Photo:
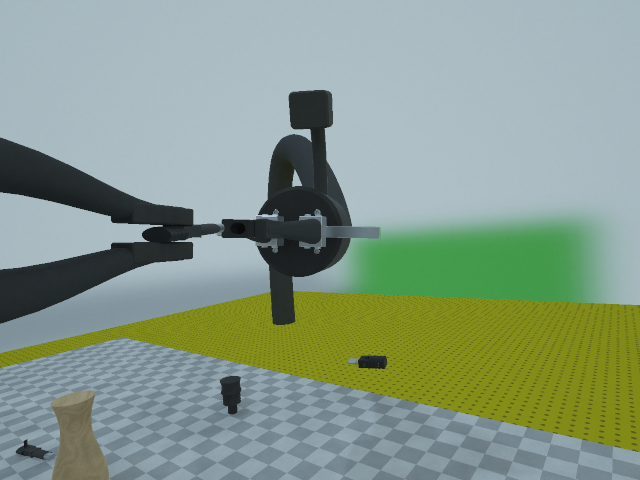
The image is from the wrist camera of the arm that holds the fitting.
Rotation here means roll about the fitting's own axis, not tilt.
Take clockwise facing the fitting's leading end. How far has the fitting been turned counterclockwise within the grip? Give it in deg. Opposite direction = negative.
0
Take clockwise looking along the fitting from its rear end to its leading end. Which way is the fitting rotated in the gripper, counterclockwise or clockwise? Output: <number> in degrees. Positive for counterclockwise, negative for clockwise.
0
